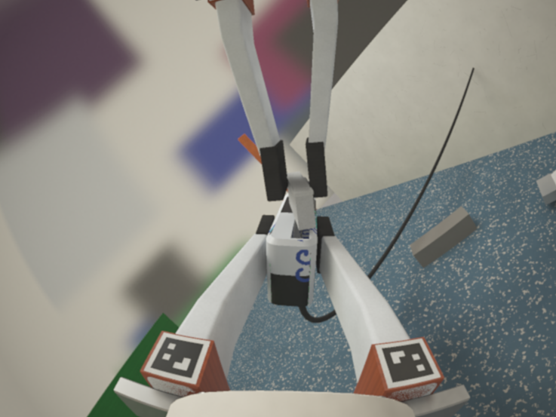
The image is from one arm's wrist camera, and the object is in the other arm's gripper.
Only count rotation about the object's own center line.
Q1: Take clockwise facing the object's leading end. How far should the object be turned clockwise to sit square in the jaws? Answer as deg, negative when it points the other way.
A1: -12
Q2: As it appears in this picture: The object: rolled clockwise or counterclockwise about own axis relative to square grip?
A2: Counterclockwise
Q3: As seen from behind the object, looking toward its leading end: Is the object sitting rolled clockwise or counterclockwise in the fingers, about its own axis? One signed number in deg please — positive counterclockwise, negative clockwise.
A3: 12
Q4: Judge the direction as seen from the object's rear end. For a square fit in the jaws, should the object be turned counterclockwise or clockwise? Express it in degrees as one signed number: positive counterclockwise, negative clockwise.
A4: -12
